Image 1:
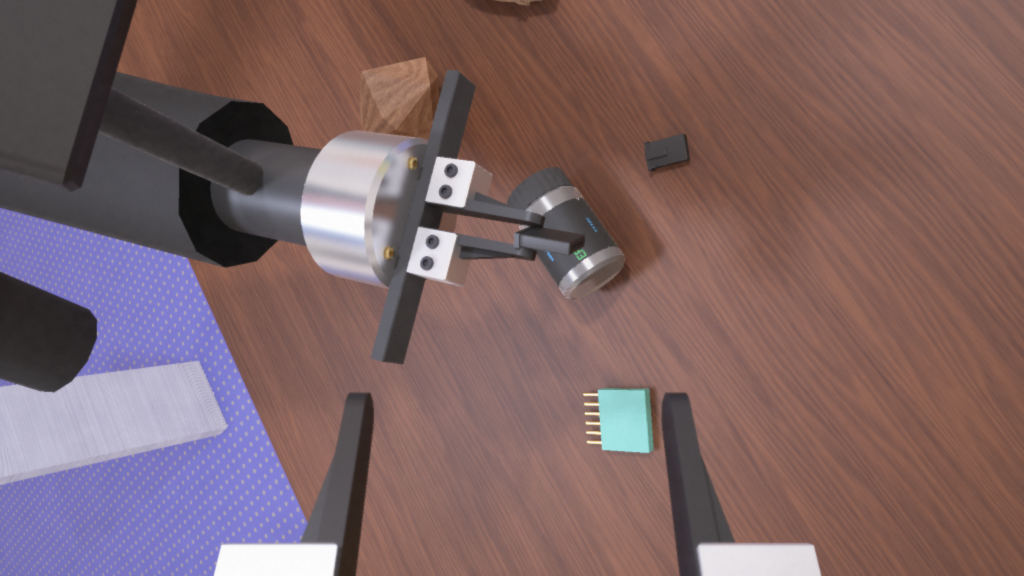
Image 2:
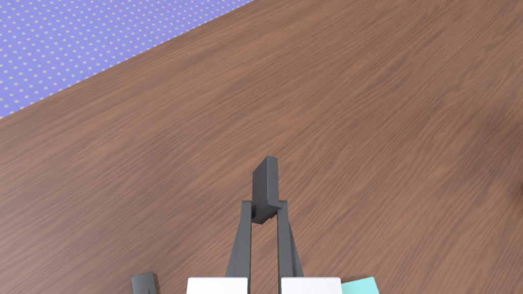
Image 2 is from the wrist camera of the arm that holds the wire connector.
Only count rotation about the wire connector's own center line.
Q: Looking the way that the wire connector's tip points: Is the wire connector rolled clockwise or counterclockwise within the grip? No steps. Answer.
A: clockwise
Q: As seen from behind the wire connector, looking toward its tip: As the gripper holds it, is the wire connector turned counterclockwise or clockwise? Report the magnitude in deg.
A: 26 deg clockwise
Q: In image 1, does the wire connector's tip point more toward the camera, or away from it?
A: toward
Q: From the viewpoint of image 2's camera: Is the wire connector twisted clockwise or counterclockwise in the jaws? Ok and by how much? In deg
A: 26 deg clockwise
